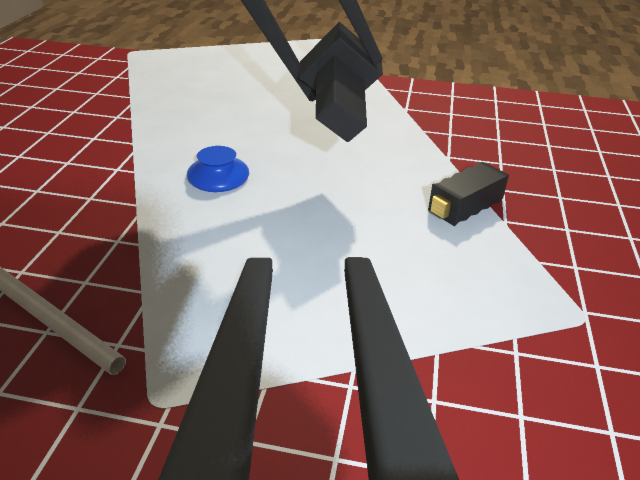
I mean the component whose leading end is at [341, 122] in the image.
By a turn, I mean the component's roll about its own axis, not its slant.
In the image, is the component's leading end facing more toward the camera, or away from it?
Toward
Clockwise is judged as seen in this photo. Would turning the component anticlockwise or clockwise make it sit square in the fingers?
Clockwise
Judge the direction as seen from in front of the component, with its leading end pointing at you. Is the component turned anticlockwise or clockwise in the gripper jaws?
Anticlockwise
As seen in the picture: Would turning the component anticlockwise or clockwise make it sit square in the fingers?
Clockwise
